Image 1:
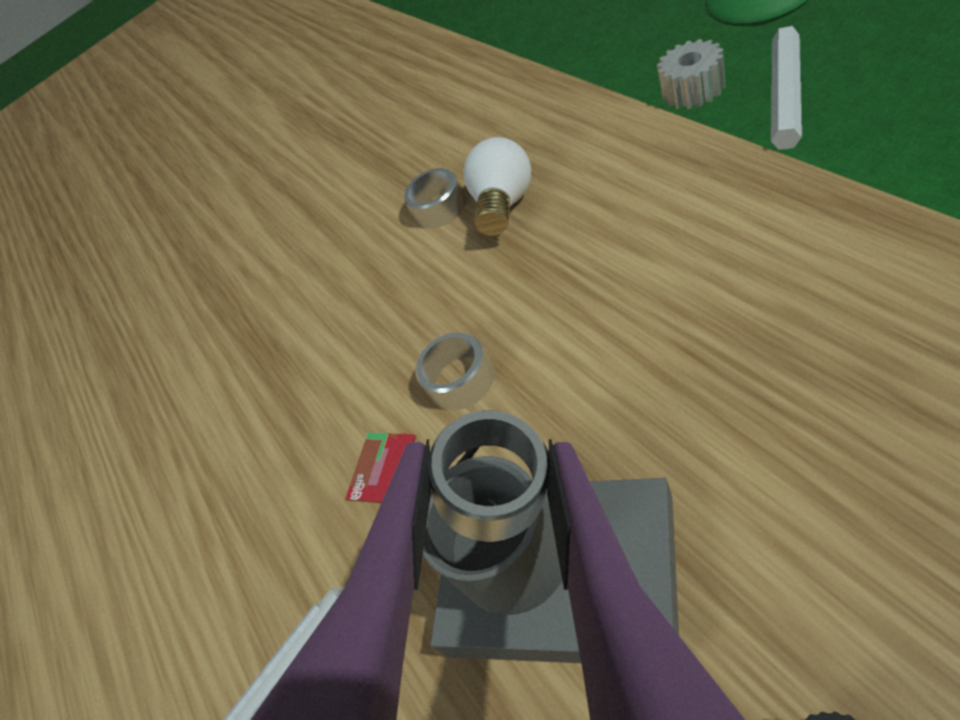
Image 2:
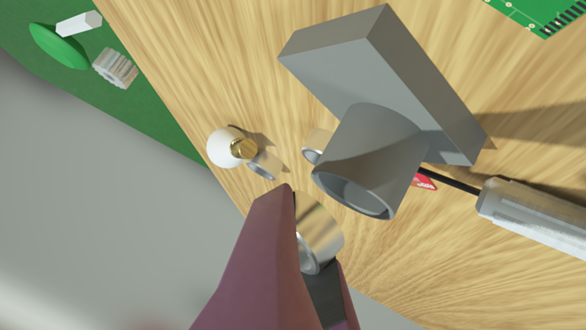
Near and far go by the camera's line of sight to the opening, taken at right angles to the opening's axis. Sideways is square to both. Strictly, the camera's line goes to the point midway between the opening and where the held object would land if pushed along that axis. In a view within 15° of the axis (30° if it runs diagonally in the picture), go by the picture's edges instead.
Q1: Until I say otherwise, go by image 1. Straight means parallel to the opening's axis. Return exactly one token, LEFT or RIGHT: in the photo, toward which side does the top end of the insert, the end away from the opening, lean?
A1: RIGHT
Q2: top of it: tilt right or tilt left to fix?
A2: left
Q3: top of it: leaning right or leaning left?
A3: right
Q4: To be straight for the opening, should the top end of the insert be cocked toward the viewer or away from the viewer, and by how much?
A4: Away from the viewer, 14°
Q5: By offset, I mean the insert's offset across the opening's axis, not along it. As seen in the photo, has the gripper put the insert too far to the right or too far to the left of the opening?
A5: It has put it too far to the right.
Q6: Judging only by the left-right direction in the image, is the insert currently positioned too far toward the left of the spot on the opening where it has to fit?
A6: No
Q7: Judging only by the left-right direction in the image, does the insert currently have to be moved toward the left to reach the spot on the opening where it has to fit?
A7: Yes
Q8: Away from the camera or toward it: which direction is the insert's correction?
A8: Away from the camera.
